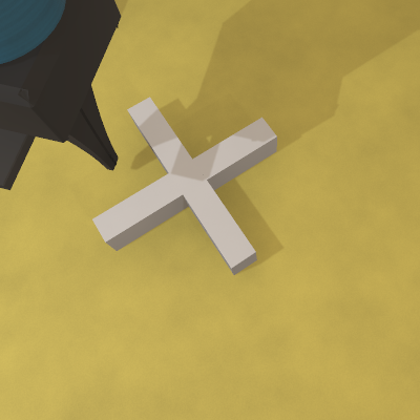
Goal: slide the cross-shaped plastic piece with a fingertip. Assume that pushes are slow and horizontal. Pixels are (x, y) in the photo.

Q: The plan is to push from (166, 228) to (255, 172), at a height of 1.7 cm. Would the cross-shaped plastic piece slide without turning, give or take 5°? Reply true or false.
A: false
